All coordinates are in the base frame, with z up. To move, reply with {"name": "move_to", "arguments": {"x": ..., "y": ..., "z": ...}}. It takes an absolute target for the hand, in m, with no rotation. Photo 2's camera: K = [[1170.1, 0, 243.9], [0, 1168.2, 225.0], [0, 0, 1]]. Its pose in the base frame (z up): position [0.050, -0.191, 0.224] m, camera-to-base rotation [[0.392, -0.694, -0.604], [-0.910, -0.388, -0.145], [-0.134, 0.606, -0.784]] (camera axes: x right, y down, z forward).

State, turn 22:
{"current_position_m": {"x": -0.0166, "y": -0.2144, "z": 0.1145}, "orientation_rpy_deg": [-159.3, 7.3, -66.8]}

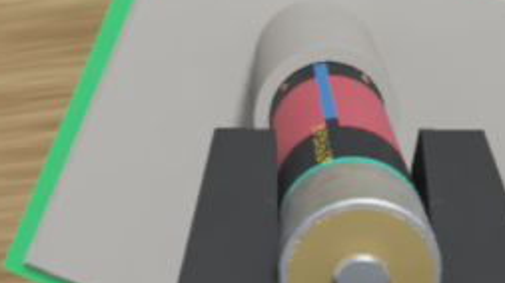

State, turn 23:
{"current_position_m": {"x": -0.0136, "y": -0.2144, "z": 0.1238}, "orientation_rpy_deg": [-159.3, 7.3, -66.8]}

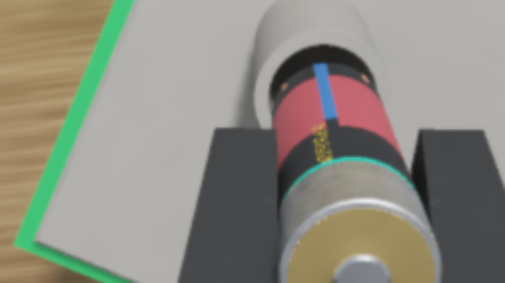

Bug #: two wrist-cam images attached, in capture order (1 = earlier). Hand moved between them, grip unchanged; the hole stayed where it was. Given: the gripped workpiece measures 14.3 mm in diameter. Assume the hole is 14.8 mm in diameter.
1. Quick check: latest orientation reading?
[-159.3, 7.3, -66.8]
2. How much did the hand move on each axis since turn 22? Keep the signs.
{"x": 0.0030, "y": 0.0000, "z": 0.0093}
